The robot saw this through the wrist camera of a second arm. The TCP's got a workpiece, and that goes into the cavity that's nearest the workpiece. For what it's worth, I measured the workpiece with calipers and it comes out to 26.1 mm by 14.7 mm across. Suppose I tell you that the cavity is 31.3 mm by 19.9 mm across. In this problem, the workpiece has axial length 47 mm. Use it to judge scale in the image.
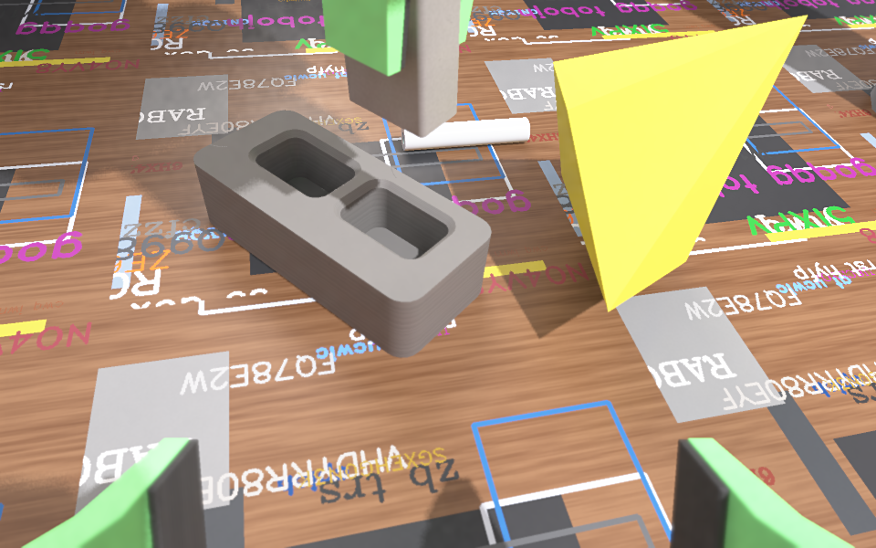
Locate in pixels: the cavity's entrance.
(394, 216)
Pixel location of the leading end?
(402, 105)
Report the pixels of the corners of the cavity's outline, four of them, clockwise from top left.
(334, 208), (378, 179), (454, 224), (411, 258)
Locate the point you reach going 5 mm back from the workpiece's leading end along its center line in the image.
(401, 89)
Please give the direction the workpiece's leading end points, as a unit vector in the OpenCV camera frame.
[-0.01, 0.63, 0.77]
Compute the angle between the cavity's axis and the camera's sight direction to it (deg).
48.2 deg
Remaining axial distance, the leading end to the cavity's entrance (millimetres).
38.1 mm
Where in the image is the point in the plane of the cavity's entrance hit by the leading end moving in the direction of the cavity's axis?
(399, 215)
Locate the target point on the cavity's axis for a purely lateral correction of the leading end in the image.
(396, 106)
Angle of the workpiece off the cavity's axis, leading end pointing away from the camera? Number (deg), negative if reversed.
3.8
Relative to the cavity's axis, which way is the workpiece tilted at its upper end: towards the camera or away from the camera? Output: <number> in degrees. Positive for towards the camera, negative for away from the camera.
3.8
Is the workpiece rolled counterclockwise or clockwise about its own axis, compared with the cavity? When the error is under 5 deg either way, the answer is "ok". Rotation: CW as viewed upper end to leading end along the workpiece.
ok
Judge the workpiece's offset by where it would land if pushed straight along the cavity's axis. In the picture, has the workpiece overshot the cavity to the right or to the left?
It has overshot to the right.
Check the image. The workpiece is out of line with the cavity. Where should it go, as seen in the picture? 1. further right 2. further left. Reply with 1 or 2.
2
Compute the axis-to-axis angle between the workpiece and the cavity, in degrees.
5.1 deg
